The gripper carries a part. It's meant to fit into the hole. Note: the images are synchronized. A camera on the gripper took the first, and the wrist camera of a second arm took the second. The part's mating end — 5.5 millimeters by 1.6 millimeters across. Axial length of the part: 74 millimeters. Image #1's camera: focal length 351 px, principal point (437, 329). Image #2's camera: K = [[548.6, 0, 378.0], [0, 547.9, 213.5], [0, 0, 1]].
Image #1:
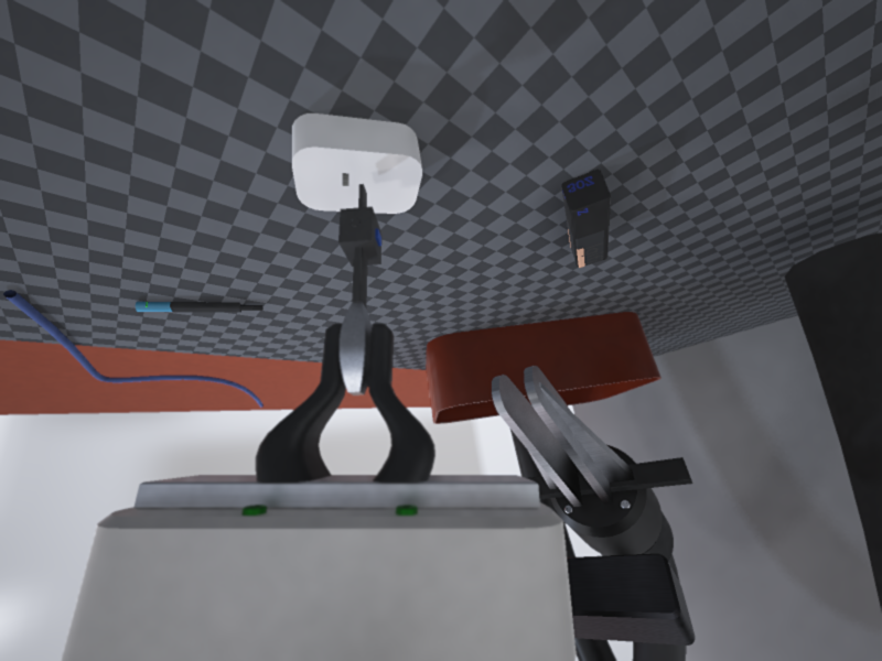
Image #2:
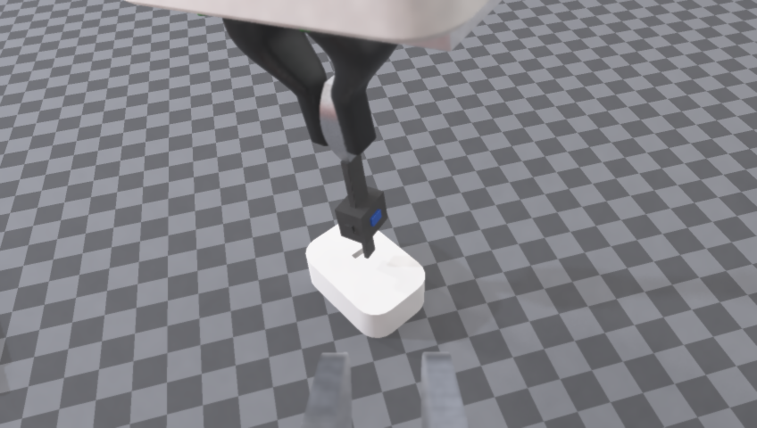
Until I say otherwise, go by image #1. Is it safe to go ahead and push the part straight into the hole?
Not yet. Swing the part's back end 5° right, pivoting on its tip. Twist it 17° clockwise, as seen from its back end. Shift the part 6 mm left. Then guide it straight in.
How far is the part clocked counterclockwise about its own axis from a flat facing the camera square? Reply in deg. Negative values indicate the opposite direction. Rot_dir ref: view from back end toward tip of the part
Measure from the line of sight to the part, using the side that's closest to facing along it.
16
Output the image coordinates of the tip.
(363, 189)
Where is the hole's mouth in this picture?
(345, 179)
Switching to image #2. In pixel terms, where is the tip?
(370, 253)
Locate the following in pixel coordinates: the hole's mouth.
(359, 252)
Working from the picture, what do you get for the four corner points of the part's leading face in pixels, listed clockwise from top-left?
(372, 248), (375, 249), (368, 259), (364, 258)
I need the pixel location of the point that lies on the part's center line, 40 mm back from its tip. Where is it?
(353, 171)
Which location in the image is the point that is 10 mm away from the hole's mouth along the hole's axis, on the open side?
(357, 235)
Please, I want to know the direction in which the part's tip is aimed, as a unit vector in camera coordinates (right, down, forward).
[0.12, 0.72, 0.68]
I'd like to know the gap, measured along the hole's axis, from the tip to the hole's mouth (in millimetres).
4 mm
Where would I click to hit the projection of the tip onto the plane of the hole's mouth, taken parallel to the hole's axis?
(370, 260)
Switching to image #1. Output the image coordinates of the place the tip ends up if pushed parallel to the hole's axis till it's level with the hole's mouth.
(362, 179)
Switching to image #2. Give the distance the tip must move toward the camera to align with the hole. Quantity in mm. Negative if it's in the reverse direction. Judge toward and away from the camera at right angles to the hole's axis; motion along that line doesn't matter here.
-4
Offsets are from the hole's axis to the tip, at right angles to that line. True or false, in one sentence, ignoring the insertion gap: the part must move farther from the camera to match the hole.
True, it must move farther from the camera.
